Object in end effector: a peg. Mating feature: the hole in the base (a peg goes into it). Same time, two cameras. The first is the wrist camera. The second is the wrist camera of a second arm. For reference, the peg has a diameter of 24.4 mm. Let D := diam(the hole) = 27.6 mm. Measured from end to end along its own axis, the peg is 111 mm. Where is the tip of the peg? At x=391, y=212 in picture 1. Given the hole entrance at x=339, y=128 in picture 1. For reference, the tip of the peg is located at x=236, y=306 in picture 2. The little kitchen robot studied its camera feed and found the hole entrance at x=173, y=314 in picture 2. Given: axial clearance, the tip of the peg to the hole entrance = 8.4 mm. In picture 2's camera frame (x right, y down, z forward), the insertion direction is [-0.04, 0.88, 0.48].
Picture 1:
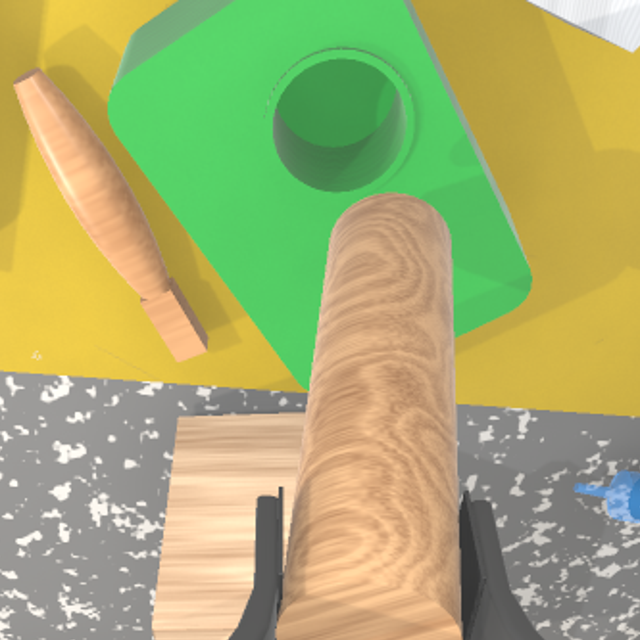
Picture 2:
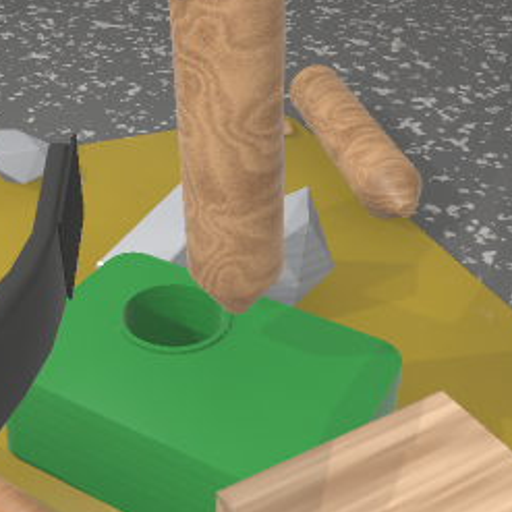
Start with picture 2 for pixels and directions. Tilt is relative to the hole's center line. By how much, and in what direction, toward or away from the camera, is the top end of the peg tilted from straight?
5.4° toward the camera
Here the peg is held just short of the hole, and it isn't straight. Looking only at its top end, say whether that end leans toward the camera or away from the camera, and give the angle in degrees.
Toward the camera, 5.4°
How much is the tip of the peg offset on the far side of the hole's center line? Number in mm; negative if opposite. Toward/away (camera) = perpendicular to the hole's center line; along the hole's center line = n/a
-7
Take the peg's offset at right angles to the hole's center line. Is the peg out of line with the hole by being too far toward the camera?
Yes
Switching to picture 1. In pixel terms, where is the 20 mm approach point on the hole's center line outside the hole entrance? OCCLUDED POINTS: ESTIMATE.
x=343, y=171
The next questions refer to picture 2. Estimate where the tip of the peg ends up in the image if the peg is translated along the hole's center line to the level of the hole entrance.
x=235, y=331
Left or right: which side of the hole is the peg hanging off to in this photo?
right
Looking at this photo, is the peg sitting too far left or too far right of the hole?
It's sitting too far right.
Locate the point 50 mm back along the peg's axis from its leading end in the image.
x=231, y=145
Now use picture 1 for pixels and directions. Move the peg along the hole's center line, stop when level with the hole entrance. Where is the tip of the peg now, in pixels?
x=388, y=193
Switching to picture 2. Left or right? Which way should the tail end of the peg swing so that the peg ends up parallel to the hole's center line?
Right
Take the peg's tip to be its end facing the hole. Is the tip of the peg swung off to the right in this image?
Yes.
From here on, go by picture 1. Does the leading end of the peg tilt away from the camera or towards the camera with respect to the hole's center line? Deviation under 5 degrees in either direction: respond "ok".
ok
